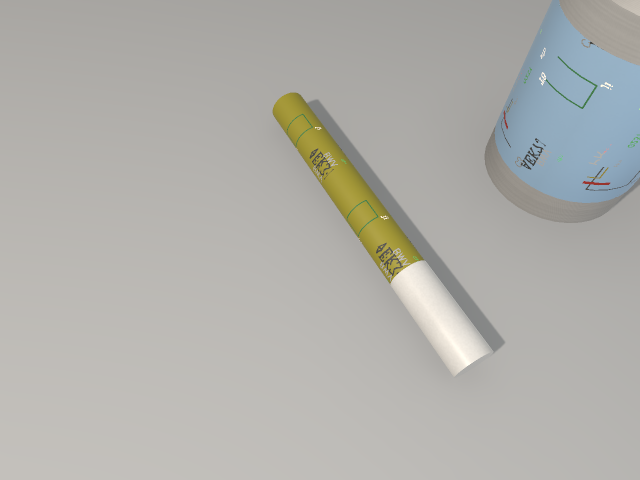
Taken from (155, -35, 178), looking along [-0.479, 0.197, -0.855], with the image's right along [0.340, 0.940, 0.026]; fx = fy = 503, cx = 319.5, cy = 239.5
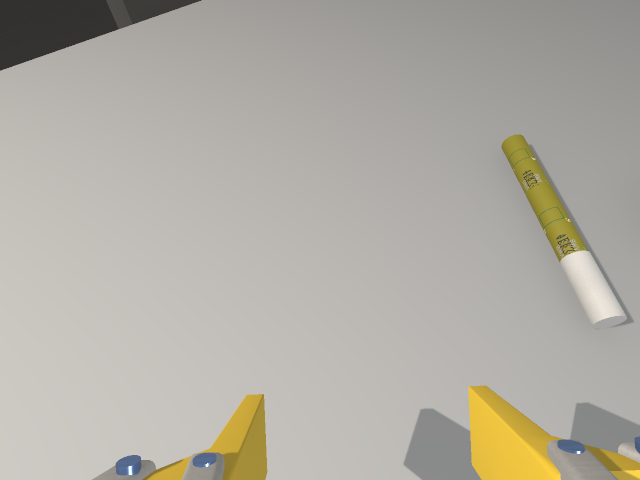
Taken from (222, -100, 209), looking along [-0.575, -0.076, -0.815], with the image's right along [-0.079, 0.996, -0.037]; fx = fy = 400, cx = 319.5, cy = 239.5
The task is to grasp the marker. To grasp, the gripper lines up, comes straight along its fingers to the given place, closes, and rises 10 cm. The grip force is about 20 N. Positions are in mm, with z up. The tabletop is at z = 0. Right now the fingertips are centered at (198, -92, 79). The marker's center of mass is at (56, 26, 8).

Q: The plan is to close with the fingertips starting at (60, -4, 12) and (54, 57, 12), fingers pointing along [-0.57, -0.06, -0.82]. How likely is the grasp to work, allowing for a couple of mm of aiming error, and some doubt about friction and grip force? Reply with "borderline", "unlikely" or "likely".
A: likely

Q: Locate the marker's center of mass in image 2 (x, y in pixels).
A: (553, 218)
